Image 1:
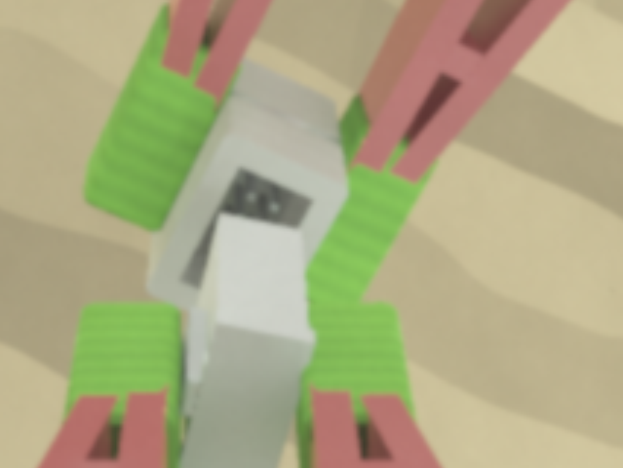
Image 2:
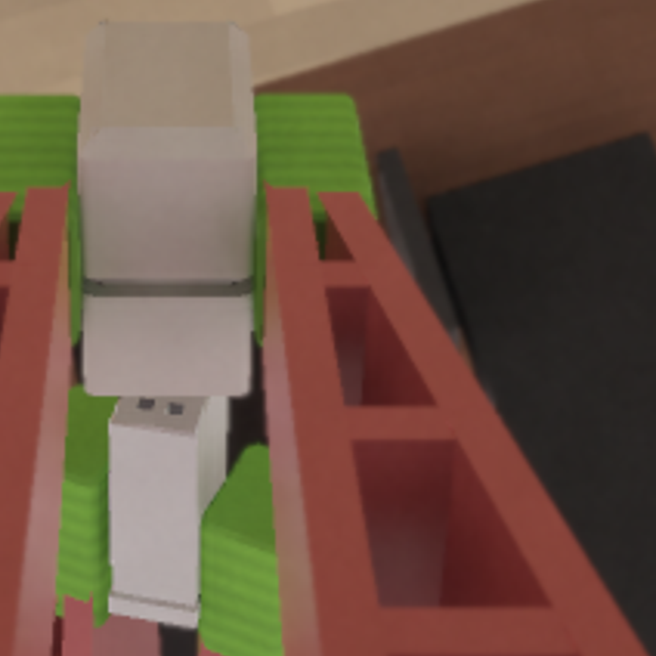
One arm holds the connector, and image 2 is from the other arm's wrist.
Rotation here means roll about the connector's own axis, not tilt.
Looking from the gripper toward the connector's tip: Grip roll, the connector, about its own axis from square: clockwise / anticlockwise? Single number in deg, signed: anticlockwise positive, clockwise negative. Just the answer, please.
-13
